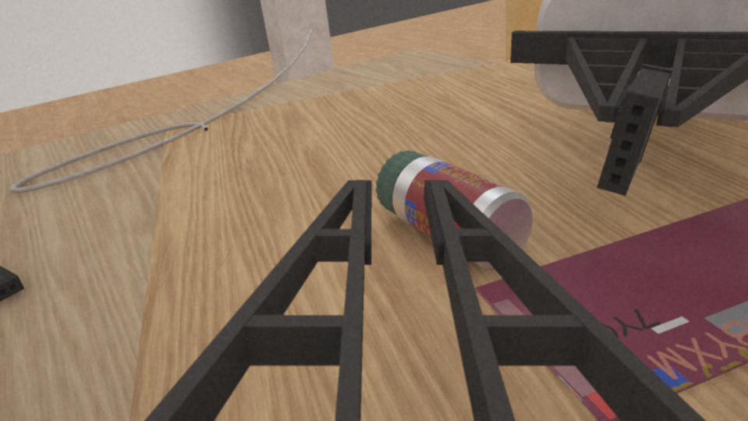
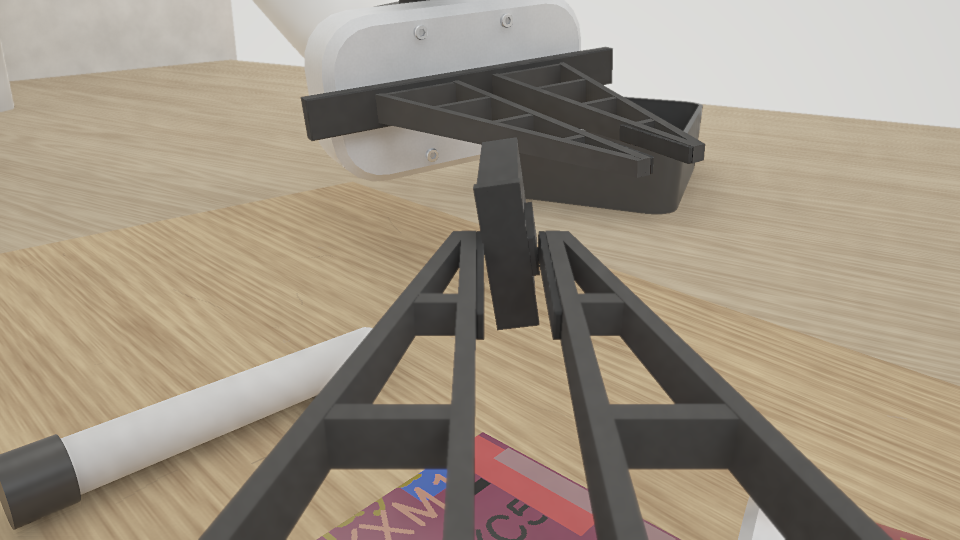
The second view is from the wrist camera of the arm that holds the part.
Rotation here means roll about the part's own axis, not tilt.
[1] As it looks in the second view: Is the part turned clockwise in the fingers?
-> no

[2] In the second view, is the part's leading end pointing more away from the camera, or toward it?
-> away
